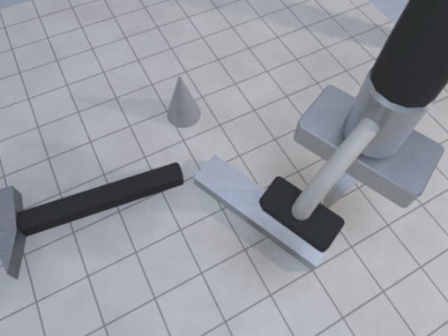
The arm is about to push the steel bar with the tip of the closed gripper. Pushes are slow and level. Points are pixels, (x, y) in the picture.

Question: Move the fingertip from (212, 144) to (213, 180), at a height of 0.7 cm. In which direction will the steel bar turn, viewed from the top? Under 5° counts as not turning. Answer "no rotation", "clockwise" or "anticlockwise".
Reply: anticlockwise

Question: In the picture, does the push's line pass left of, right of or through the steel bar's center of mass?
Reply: Left of it

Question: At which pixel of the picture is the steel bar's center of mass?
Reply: (260, 209)
